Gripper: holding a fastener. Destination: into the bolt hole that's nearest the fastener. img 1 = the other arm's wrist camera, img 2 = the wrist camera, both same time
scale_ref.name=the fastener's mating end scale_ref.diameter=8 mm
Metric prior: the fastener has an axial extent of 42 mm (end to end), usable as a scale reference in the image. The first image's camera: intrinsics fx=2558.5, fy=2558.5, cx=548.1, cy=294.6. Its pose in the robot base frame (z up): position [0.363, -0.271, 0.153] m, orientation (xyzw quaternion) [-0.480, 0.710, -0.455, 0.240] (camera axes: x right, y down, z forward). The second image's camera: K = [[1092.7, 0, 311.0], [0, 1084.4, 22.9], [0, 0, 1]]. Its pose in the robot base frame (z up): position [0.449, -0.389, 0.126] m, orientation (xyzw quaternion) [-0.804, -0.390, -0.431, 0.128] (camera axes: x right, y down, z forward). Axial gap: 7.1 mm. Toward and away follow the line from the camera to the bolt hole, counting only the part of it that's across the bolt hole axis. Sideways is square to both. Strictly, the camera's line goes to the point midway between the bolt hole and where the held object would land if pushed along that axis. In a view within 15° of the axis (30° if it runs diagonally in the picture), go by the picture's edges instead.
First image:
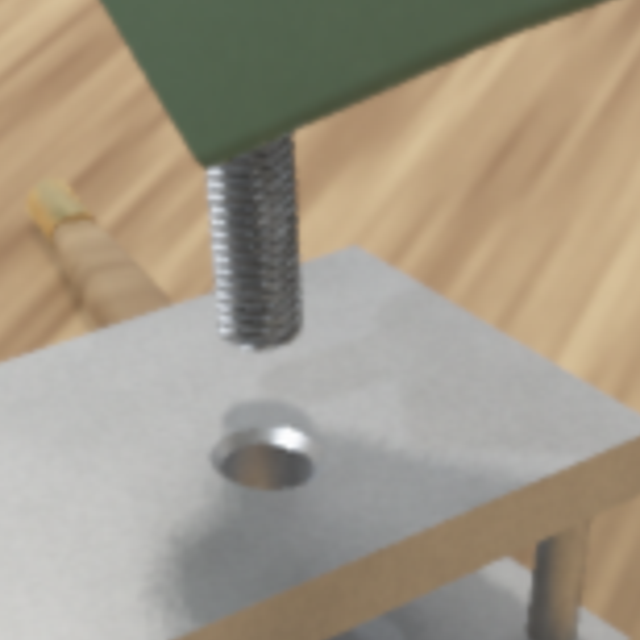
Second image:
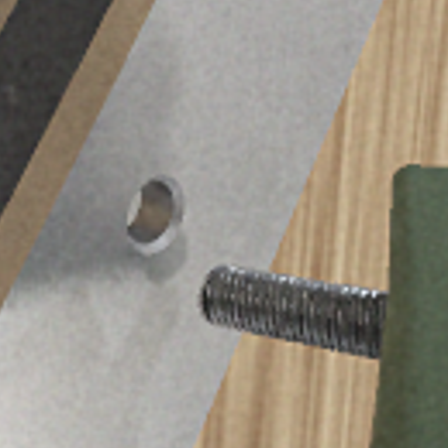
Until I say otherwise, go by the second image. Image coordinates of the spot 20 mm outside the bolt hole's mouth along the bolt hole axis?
x=278, y=254
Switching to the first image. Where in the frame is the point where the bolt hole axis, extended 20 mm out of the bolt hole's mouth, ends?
x=278, y=258
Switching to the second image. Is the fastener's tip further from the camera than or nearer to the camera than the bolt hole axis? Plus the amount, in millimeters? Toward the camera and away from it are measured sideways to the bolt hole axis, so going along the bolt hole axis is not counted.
further, 8.2 mm
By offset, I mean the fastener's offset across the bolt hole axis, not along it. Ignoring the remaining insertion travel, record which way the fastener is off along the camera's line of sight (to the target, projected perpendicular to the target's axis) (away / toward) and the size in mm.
Away, 8.2 mm
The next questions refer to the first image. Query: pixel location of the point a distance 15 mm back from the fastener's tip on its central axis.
x=252, y=188
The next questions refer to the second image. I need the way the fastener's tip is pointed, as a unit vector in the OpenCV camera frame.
[-0.83, -0.01, 0.56]
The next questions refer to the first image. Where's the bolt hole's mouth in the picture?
x=268, y=458
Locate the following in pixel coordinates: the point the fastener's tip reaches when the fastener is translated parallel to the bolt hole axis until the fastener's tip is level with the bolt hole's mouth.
x=257, y=396
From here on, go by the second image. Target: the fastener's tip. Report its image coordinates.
x=216, y=294
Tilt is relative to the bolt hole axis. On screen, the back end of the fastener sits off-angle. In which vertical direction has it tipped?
Up
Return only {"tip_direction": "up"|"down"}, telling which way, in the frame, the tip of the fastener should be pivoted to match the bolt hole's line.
{"tip_direction": "up"}
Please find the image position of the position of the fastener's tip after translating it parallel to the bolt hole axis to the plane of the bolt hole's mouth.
x=176, y=279
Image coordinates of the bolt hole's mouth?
x=156, y=214
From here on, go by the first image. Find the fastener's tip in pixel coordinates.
x=261, y=329
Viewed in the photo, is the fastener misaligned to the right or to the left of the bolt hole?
Left
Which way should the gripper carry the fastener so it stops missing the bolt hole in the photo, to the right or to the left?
It should carry it to the right.
